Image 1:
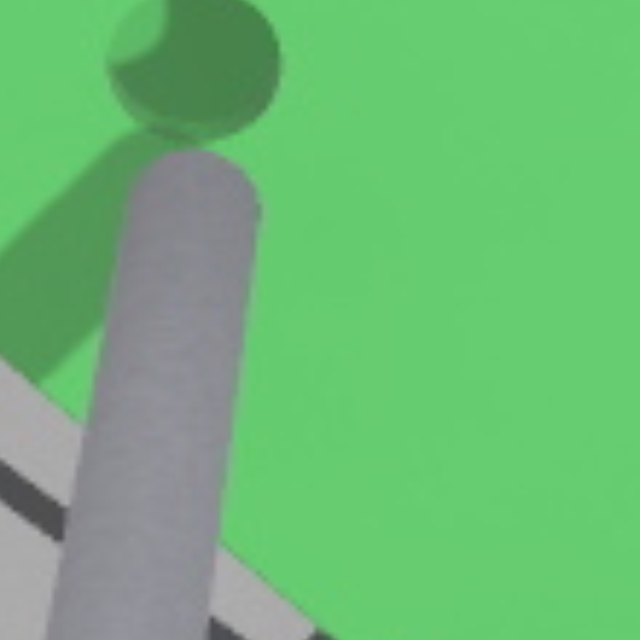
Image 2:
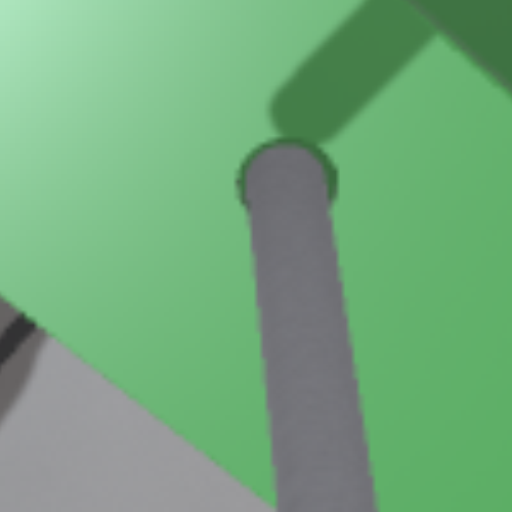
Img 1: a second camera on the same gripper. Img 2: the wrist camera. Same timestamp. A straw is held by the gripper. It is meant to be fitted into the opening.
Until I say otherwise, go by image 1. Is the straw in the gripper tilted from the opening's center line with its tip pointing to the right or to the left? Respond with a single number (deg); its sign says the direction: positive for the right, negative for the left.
4
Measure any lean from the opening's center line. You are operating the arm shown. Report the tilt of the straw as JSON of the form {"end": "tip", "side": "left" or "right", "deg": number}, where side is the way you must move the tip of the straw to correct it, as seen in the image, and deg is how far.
{"end": "tip", "side": "left", "deg": 4}
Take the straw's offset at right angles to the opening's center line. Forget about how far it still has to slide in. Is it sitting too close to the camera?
No
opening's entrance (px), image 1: [194, 64]
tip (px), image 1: [193, 209]
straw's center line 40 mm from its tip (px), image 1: [135, 573]
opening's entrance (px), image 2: [287, 183]
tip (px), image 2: [285, 181]
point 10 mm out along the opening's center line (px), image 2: [286, 230]
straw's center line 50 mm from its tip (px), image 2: [320, 459]
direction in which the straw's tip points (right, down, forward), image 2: [-0.11, -0.41, 0.90]
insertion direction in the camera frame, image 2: [-0.04, -0.42, 0.91]
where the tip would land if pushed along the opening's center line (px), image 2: [286, 139]
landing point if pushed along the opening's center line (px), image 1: [193, 139]
